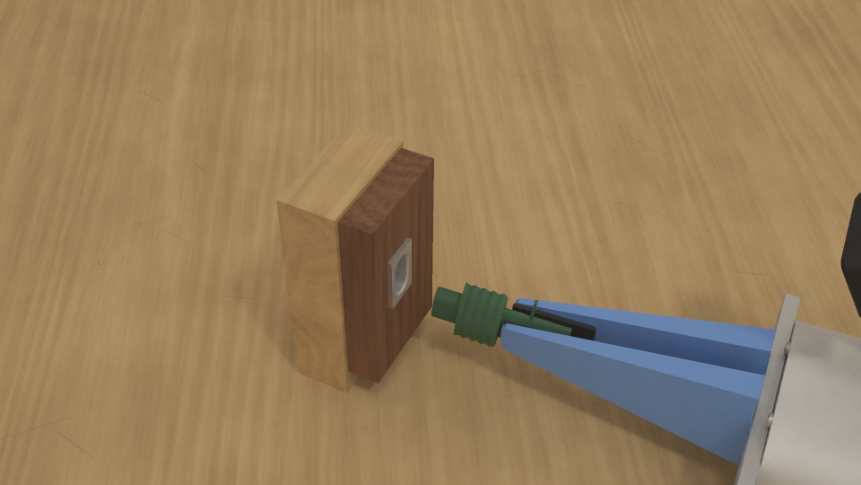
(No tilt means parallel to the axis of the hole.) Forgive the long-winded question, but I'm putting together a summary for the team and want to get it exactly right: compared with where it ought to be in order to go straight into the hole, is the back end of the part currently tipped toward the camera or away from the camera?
Away

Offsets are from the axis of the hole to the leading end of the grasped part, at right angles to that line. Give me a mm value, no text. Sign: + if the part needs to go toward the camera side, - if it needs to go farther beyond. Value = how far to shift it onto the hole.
27

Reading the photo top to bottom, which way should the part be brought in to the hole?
Toward the top

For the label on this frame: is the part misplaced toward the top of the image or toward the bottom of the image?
Bottom

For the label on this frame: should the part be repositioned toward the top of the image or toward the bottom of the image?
Top

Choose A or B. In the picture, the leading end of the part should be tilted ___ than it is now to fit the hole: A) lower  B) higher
B
